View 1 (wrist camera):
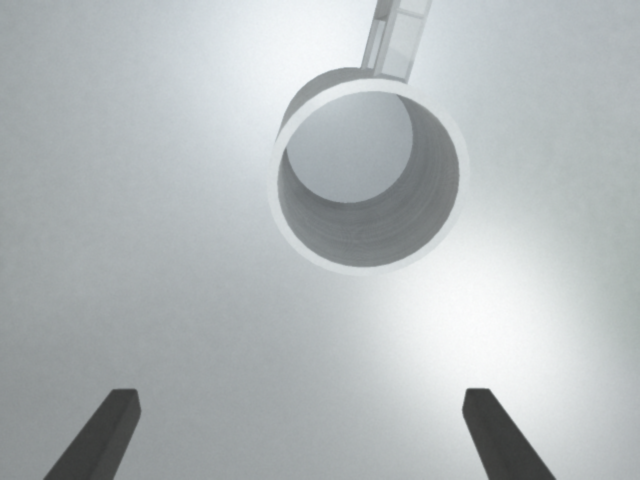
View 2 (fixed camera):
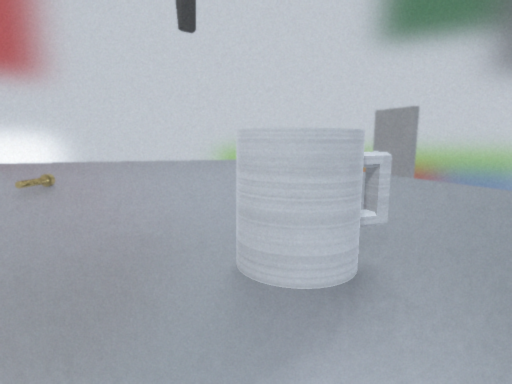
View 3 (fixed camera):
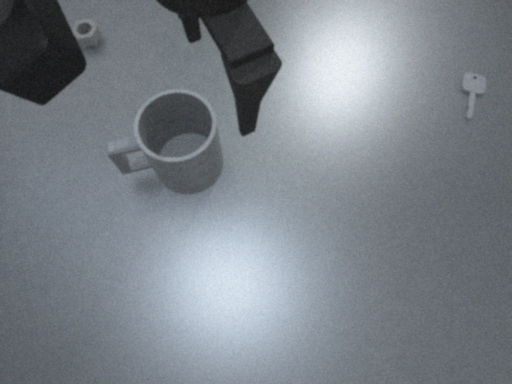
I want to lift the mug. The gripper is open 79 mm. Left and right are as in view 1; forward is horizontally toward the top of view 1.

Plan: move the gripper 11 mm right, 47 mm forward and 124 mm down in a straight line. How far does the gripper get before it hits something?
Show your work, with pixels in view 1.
Path of the gripper's tip: [303, 400] to [327, 121]
Height above the table: 135 mm to 11 mm
After 64 mm, a finger hits the mug at [435, 234].
Answer: About 64 mm
